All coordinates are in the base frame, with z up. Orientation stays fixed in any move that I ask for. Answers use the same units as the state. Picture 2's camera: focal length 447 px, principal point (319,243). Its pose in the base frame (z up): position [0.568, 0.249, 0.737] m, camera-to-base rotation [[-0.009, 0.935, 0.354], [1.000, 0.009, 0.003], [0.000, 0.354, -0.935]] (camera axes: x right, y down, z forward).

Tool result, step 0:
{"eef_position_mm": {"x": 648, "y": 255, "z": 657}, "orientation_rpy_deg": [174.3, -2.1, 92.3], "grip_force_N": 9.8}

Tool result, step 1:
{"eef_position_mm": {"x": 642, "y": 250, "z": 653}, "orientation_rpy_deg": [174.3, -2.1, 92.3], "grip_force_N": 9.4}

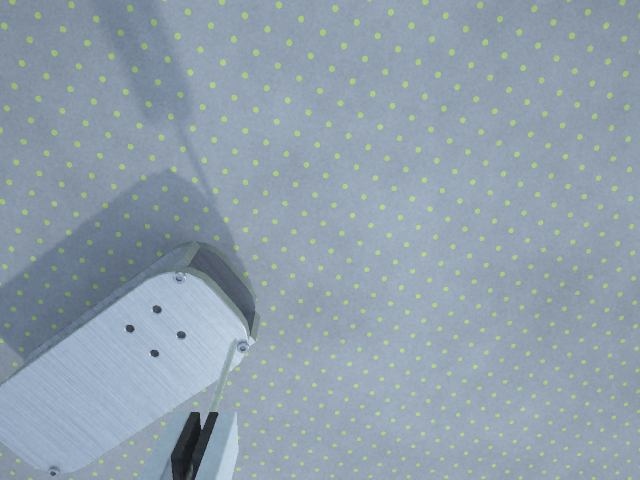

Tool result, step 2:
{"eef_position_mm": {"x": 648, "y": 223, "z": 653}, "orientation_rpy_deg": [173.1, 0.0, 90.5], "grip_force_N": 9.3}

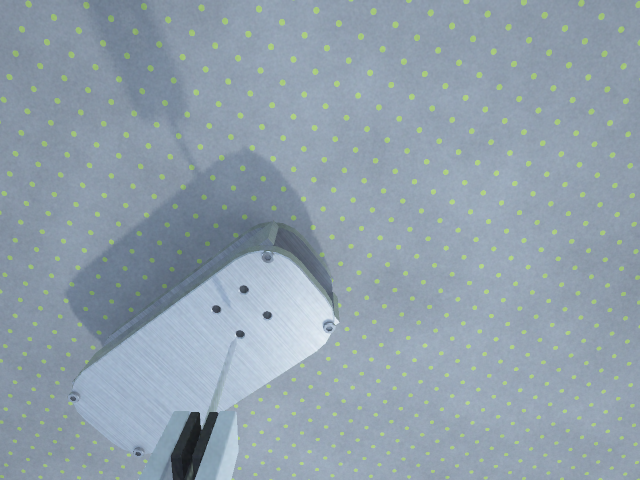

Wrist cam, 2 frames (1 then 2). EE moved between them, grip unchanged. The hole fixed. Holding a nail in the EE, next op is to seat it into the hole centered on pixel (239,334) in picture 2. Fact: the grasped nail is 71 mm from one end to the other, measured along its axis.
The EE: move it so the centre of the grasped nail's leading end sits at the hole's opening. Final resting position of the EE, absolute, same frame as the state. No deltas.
{"x": 651, "y": 223, "z": 646}
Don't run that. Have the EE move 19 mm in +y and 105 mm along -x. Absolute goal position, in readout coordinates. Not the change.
{"x": 543, "y": 242, "z": 653}
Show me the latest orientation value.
[173.1, 0.0, 90.5]
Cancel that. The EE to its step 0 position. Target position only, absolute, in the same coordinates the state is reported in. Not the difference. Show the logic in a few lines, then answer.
Now at {"x": 648, "y": 223, "z": 653}
Move by {"x": 0, "y": 32, "z": 4}
x: 648 + 0 = 648
y: 223 + 32 = 255
z: 653 + 4 = 657
So: {"x": 648, "y": 255, "z": 657}
